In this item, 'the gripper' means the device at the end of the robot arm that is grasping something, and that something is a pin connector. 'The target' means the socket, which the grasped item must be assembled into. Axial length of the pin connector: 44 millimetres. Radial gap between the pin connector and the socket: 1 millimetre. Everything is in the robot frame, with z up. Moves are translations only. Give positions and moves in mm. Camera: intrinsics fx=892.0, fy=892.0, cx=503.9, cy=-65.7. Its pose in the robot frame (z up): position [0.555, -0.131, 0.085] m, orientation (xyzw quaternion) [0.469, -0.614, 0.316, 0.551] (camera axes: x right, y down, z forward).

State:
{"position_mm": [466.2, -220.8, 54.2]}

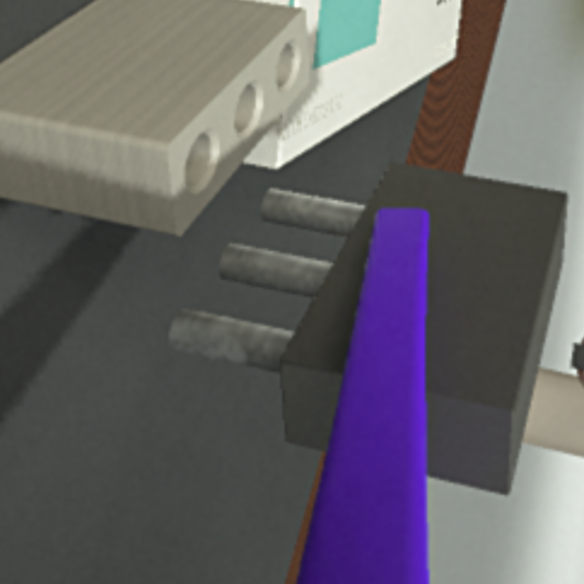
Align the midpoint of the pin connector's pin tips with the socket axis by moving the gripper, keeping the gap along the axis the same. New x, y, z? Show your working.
Now at [466.2, -220.8, 54.2]
Move by [18.6, -8.9, 0.0]
x: 466.2 + 18.6 = 484.8
y: -220.8 - 8.9 = -229.7
z: 54.2 + 0.0 = 54.2
Answer: [484.8, -229.7, 54.2]
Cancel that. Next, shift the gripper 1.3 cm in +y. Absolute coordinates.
[466.2, -207.8, 54.2]
